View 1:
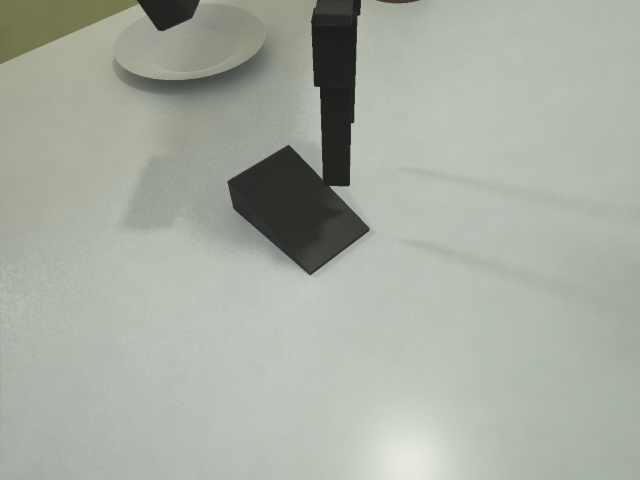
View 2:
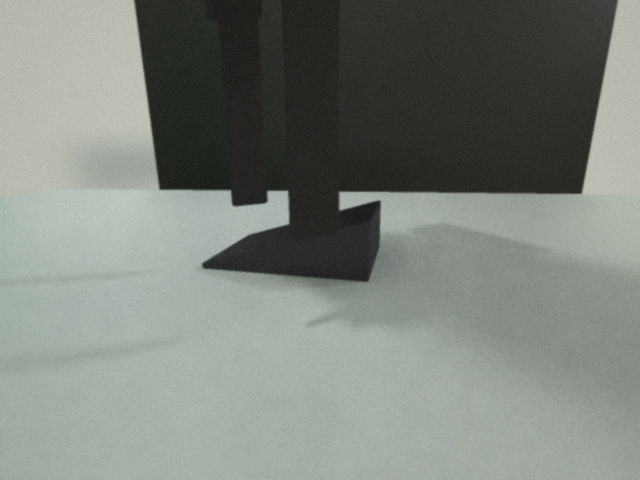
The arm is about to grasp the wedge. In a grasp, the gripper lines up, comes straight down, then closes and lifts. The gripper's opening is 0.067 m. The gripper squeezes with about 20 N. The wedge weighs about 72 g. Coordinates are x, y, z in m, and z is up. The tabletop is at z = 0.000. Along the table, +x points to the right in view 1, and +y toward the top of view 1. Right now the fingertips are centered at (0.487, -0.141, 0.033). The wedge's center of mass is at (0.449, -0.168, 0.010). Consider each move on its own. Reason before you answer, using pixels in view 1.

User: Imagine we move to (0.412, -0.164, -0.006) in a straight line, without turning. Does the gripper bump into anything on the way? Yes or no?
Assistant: Path of the gripper's tip: (339, 152) to (241, 213)
Height above the table: 0.033 m to -0.006 m
After 0.037 m, a finger hits the wedge at (279, 212).
Answer: Yes

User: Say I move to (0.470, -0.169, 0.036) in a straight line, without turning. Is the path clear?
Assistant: Path of the gripper's tip: (339, 152) to (315, 175)
Height above the table: 0.033 m to 0.036 m
Nothing is in the way.
Answer: Yes.
